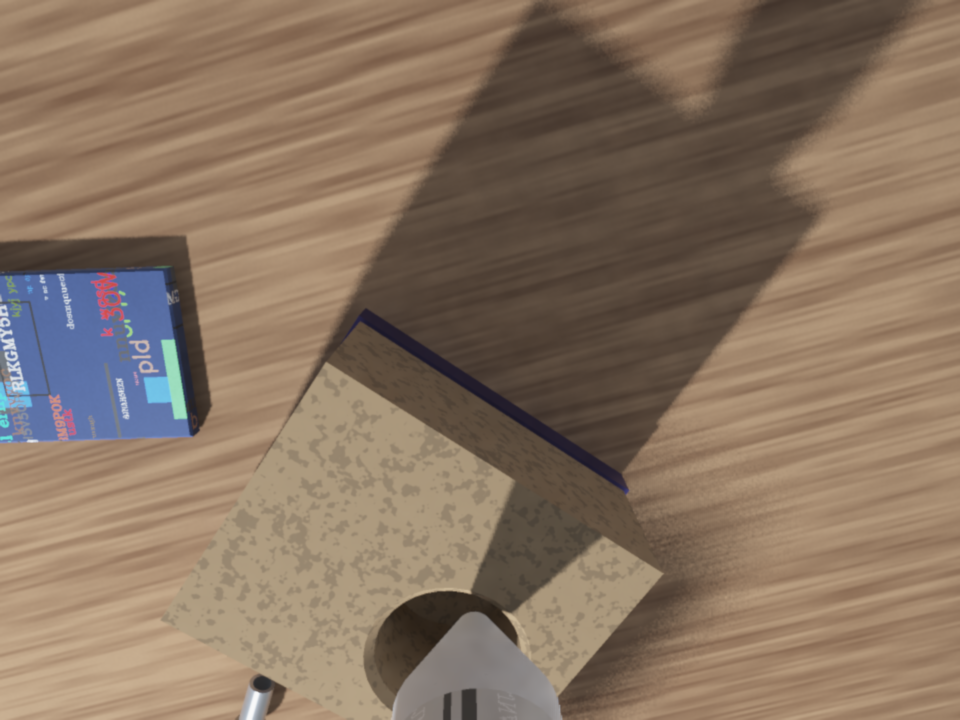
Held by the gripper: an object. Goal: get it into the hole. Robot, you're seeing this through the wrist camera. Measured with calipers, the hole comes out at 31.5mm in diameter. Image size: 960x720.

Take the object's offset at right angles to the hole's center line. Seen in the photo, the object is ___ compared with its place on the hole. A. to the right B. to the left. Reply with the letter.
A
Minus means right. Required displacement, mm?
5.3 mm
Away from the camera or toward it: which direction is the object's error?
Toward the camera.
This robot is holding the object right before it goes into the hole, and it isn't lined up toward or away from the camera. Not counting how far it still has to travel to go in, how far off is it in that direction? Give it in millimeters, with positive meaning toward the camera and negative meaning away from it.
+8.9 mm
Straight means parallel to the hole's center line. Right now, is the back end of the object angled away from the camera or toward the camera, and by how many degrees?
Toward the camera, 3 degrees
